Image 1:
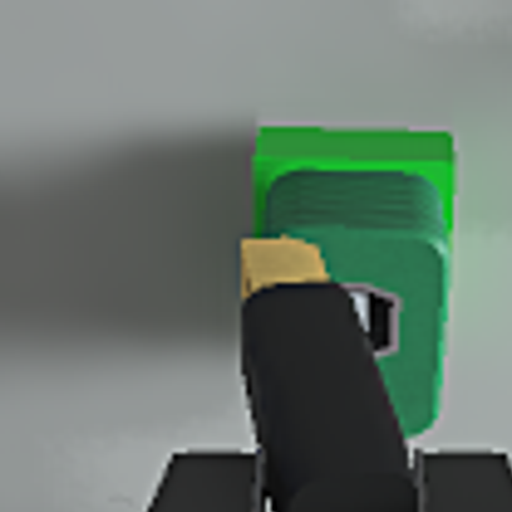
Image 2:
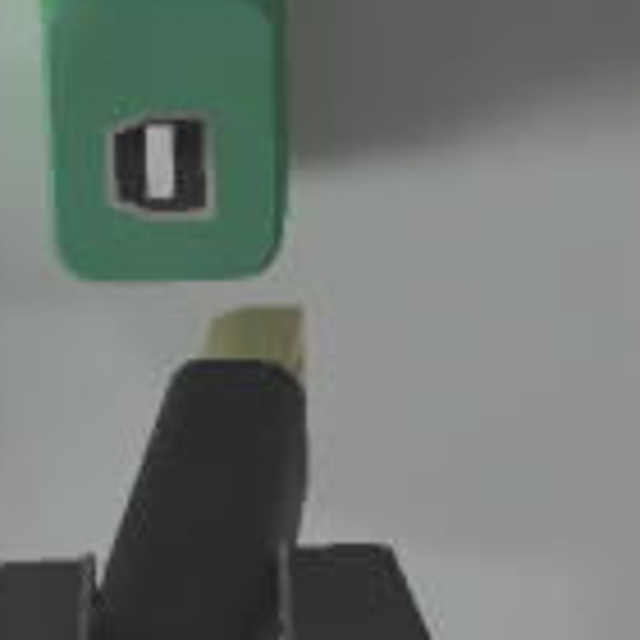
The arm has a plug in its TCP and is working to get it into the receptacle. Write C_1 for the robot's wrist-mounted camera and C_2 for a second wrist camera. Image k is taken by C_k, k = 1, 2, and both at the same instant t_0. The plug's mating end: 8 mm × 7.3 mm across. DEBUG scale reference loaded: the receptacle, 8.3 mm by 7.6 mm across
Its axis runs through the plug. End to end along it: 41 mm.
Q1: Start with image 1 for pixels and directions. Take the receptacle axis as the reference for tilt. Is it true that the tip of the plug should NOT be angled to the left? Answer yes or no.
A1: yes

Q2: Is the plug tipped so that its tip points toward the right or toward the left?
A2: Its tip points toward the left.

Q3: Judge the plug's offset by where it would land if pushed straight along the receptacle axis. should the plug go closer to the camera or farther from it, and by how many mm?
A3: farther from the camera, 11.5 mm

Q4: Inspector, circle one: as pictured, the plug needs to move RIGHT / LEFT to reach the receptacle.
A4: Right

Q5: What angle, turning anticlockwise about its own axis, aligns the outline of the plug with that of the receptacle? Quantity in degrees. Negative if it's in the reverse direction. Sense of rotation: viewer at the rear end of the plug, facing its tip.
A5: -2

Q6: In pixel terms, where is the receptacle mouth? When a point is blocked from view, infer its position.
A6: [355, 323]

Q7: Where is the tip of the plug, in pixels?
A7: [279, 272]

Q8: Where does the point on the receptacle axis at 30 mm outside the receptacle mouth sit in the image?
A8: [359, 488]

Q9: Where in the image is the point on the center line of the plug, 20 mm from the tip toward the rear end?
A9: [310, 384]

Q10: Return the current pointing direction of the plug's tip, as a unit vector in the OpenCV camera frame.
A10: [-0.17, -0.25, 0.95]

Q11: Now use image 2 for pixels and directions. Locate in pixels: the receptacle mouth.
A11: [159, 165]

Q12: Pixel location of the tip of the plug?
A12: [260, 349]

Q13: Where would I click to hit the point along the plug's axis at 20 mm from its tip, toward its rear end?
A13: [223, 492]

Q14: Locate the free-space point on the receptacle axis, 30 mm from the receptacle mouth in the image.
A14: [152, 344]

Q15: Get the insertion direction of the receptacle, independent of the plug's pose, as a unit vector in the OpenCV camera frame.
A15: [0.00, -0.24, 0.97]

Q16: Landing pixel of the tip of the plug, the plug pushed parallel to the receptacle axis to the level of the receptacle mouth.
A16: [255, 288]

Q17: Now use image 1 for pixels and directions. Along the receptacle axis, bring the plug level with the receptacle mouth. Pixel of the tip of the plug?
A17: [283, 225]

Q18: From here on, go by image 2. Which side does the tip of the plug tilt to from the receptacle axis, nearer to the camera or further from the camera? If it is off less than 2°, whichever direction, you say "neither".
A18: neither
